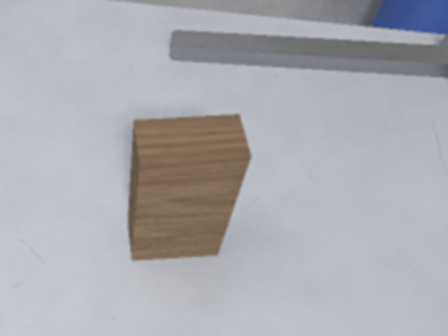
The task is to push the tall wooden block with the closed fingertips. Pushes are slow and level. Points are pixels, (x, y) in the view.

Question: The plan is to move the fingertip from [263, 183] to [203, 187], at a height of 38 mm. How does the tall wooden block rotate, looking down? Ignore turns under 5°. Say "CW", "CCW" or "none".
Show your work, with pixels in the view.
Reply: In the view, it goes mostly left.
The center of mass is at [180, 194]. Projected to the push's height, it's at [178, 203].
The push's line passes above the center of mass.
Pushing left, above the center of mass, turns it counterclockwise.
Answer: CCW
